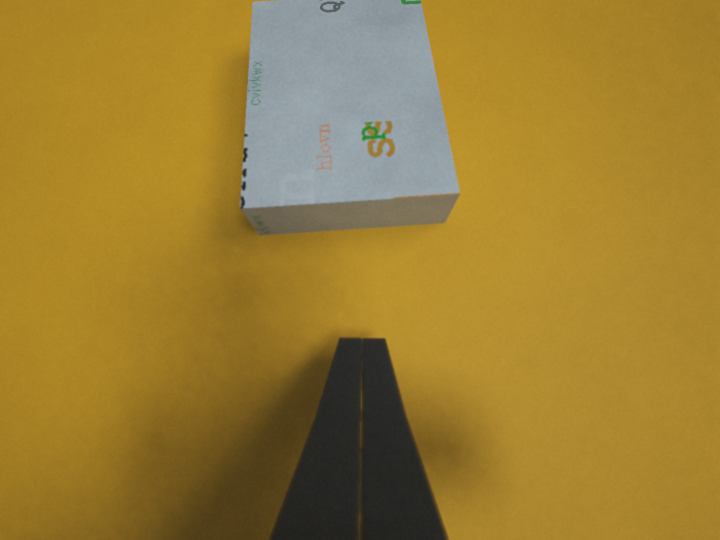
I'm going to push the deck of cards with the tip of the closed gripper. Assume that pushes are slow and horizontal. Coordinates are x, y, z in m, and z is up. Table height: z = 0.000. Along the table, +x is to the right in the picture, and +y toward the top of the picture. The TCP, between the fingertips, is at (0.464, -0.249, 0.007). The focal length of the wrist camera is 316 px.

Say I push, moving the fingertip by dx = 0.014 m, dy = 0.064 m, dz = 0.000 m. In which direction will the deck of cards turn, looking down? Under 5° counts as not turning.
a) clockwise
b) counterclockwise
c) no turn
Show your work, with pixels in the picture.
The push goes from (362, 349) to (401, 168).
In the picture, it goes mostly up.
The center of mass is at (344, 106). Projected to the push's height, it's at (344, 111).
The push's line passes right of the center of mass.
Pushing up, right of the center of mass, turns it counterclockwise.
Answer: b
